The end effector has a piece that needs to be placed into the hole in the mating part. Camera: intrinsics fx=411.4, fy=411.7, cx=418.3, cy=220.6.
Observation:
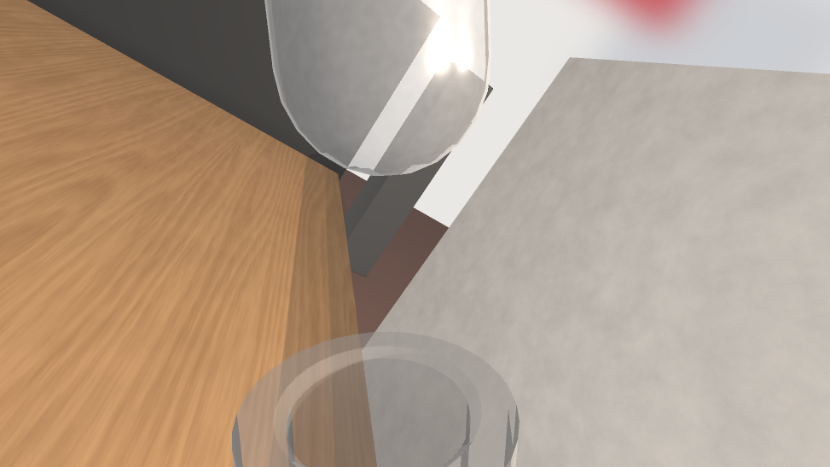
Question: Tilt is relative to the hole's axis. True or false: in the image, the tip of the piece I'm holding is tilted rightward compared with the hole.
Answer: True

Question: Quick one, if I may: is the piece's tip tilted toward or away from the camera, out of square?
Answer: Toward

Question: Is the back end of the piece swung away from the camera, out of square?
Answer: Yes

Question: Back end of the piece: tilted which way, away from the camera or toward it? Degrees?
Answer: Away from the camera, 4°

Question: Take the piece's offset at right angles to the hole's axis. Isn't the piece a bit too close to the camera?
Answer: Yes

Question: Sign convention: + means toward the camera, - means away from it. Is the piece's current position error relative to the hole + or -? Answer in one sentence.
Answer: The error is +.

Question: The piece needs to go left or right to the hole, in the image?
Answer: Left

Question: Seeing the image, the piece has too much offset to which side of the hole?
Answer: The right
